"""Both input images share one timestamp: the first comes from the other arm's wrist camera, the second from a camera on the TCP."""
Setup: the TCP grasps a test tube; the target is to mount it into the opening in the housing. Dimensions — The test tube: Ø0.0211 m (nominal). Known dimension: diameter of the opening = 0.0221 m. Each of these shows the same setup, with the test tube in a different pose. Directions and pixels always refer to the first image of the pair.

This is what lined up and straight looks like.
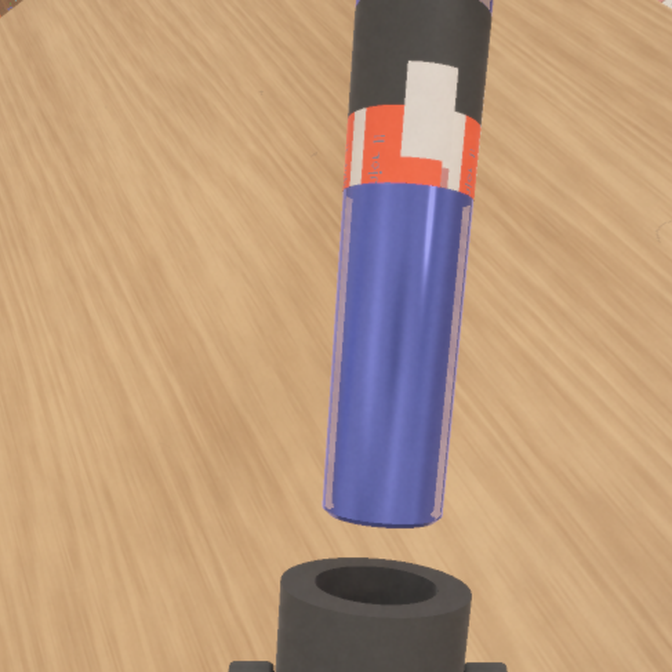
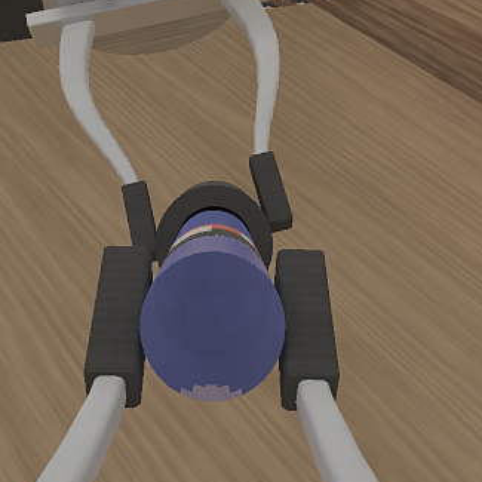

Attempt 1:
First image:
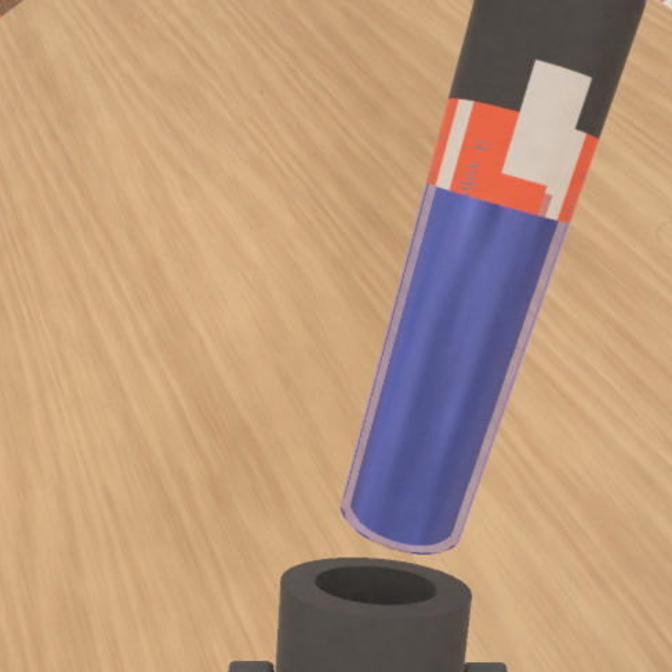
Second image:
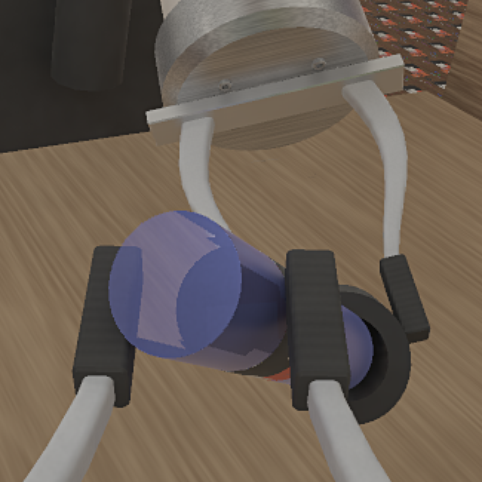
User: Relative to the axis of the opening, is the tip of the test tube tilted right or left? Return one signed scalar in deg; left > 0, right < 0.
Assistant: 11
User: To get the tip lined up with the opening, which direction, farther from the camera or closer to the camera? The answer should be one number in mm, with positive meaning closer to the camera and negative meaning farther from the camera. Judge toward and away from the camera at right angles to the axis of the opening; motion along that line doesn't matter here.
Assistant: -4.0
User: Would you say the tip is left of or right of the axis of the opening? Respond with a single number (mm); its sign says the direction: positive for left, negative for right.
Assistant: -3.1

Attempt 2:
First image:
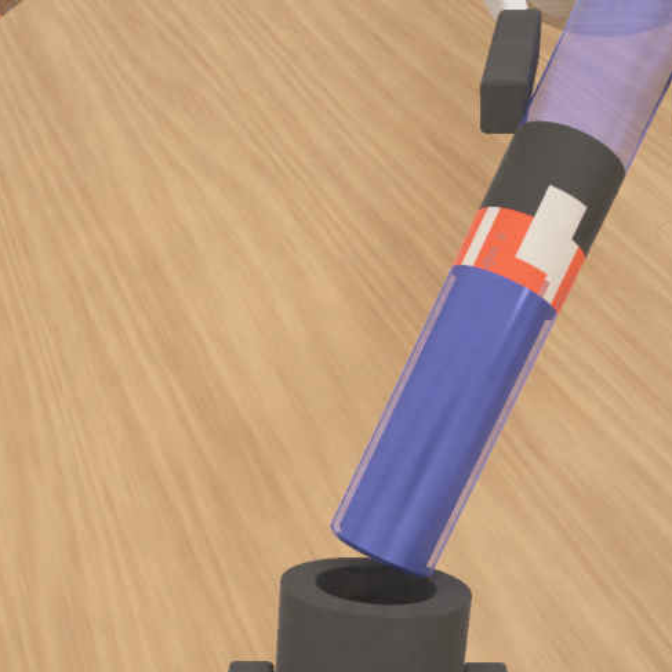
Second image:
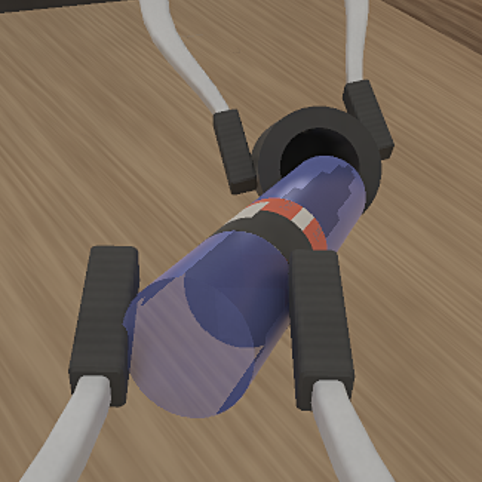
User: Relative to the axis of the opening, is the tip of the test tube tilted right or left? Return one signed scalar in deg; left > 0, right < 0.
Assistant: 21
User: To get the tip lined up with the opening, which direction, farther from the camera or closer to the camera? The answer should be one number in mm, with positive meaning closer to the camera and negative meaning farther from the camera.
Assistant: 7.1
